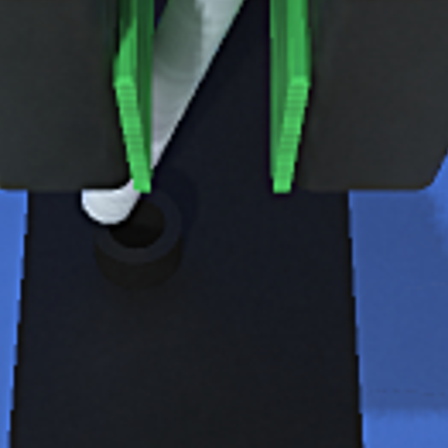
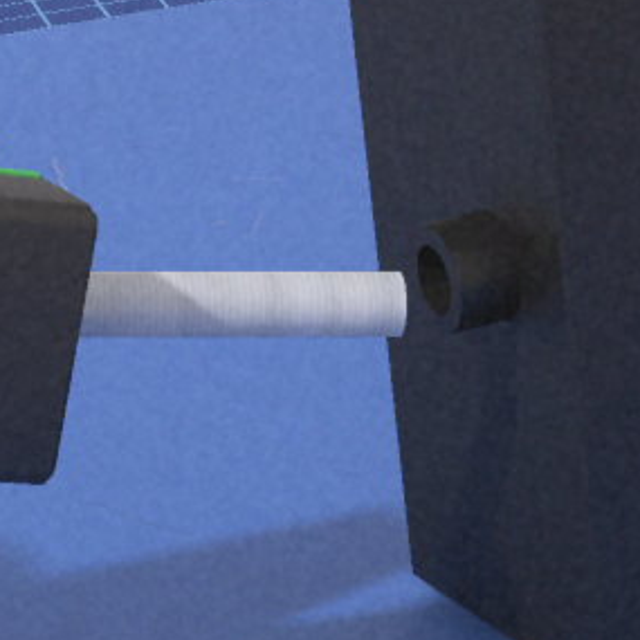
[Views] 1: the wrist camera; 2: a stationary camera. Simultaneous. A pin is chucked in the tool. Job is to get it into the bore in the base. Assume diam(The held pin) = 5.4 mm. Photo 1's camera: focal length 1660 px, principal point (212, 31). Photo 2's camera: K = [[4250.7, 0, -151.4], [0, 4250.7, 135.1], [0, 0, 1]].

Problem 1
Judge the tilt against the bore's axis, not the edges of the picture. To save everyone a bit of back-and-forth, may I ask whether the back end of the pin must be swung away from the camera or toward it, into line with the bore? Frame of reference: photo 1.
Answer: Away
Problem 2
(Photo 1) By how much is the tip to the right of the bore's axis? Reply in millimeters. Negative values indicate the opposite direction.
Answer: -2.8
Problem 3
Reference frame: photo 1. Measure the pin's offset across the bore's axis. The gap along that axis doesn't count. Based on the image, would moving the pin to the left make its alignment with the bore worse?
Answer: Yes
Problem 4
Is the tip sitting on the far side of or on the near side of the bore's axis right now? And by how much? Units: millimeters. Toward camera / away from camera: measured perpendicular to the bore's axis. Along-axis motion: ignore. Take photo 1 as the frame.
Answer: Far side, 0.5 mm
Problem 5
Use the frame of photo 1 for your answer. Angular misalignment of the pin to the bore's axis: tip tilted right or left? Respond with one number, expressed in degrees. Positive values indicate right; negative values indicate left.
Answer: -13
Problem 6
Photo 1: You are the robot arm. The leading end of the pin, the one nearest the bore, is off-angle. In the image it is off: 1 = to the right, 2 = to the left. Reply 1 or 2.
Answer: 2
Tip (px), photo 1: (107, 197)
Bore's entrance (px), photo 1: (136, 223)
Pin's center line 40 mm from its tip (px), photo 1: (195, 20)
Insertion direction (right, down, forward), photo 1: [0.00, 0.61, 0.79]
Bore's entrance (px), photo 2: (434, 280)
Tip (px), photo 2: (398, 304)
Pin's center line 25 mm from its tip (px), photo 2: (98, 305)
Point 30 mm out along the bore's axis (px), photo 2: (103, 363)
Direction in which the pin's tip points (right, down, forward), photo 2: [0.99, 0.00, 0.11]
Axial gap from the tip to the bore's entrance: 4.7 mm
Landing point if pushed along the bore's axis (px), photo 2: (450, 291)
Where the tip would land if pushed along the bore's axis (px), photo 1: (110, 221)
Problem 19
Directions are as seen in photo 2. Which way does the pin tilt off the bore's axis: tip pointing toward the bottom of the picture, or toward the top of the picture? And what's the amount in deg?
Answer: Down, 14°
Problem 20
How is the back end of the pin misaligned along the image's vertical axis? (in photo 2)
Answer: Tilted up
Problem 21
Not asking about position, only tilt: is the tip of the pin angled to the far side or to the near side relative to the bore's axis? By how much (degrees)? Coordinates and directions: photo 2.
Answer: Near side, 10°
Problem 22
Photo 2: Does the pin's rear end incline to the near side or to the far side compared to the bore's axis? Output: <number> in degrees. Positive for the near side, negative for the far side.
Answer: -10
